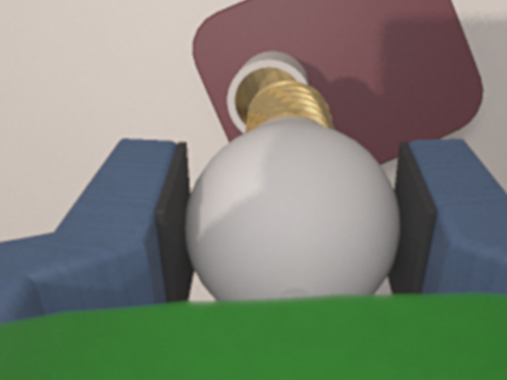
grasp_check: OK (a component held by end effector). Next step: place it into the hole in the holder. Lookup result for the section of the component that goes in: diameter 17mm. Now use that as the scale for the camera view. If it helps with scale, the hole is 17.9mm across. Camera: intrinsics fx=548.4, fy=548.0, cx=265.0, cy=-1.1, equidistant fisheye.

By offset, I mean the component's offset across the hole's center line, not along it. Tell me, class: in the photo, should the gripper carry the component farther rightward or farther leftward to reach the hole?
It should carry it farther leftward.

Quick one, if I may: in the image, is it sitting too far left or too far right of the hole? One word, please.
right

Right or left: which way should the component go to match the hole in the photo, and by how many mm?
Left, 5.3 mm

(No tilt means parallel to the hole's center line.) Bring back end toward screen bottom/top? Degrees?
Toward screen top, 14°

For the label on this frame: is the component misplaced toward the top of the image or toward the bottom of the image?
Top

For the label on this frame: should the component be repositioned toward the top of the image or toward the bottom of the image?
Bottom

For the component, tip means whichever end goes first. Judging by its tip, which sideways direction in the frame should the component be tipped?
Right
